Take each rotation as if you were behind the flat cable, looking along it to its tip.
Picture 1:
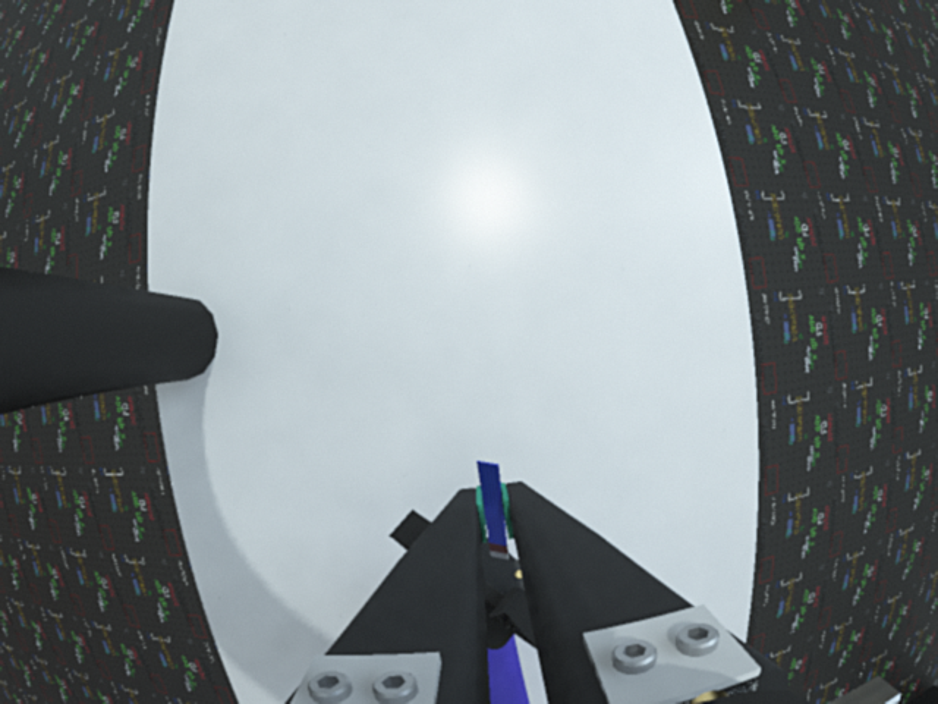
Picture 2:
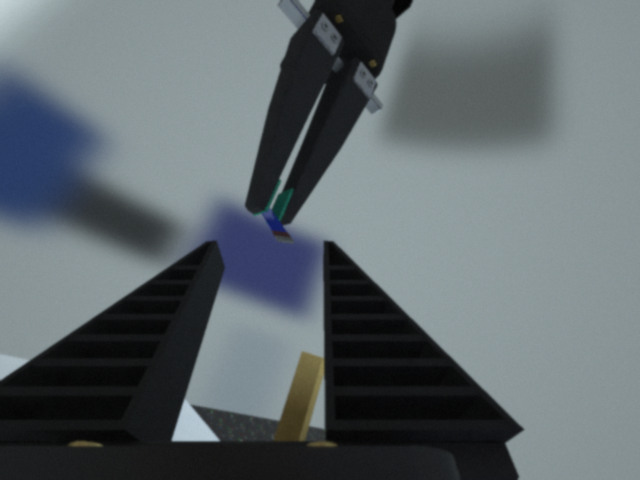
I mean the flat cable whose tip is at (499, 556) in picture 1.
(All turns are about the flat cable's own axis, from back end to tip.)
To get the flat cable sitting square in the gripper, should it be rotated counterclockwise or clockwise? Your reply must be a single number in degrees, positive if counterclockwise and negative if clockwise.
23
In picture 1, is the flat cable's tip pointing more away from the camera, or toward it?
Away
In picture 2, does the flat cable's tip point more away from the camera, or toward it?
Toward
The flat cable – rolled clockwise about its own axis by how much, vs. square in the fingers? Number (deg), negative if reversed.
23
